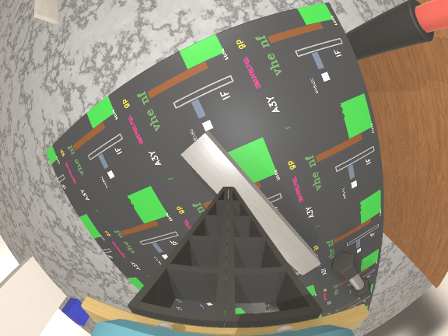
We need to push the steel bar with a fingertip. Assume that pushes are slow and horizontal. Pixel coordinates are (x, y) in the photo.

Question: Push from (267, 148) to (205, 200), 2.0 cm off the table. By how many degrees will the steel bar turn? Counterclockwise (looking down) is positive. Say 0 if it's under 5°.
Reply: 23
